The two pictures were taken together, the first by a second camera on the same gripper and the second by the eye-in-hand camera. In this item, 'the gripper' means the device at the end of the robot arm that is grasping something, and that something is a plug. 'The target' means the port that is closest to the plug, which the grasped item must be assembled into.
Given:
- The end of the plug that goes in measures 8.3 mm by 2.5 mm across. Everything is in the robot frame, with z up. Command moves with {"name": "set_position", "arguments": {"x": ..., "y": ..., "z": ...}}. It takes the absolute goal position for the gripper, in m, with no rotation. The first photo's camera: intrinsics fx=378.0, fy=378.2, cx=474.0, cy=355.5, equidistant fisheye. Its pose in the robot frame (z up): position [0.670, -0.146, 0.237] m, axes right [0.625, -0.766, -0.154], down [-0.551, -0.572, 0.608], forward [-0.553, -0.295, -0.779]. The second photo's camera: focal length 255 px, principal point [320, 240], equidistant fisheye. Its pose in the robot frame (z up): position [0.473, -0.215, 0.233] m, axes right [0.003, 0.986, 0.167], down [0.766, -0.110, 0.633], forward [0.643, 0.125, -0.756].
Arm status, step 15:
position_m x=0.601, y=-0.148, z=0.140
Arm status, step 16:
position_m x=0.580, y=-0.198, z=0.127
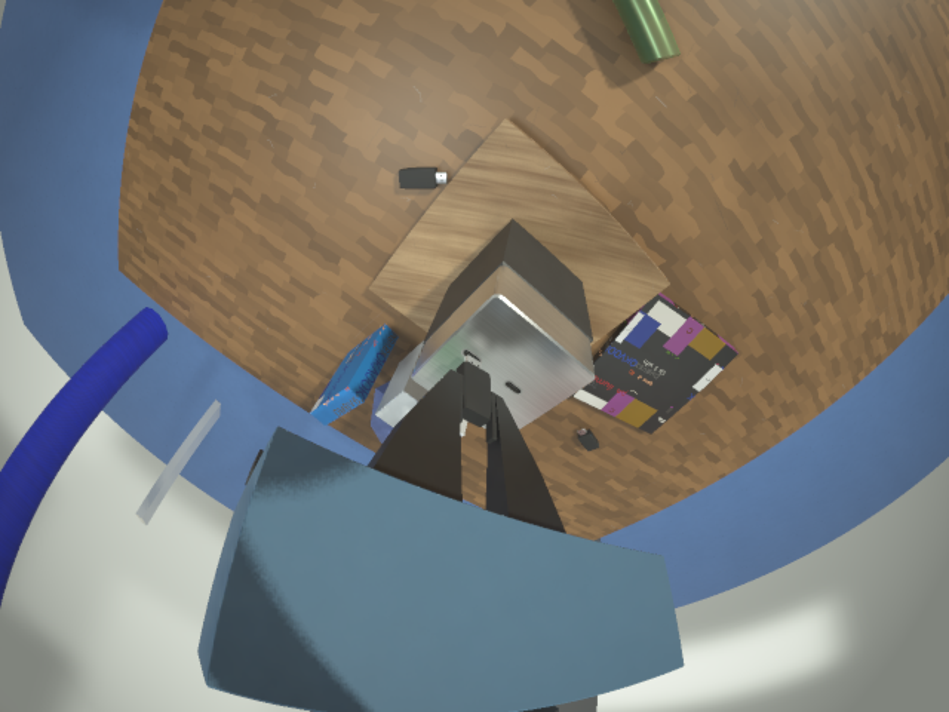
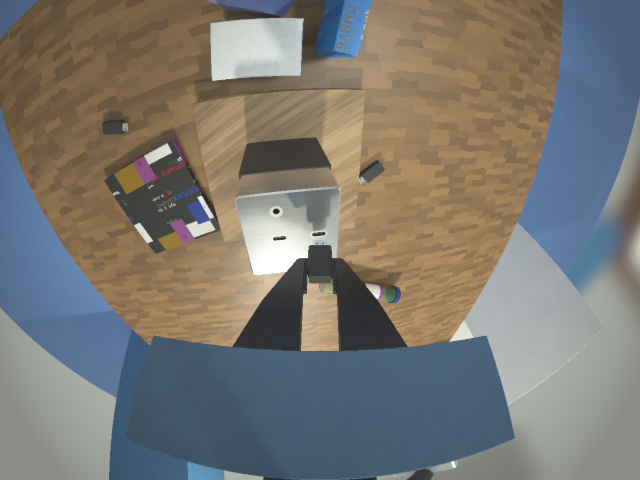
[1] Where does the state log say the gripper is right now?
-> x=0.580, y=-0.198, z=0.127
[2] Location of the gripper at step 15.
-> x=0.601, y=-0.148, z=0.140
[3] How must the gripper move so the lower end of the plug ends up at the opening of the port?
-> {"name": "set_position", "arguments": {"x": 0.578, "y": -0.198, "z": 0.122}}
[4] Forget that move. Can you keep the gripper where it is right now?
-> {"name": "set_position", "arguments": {"x": 0.580, "y": -0.198, "z": 0.127}}
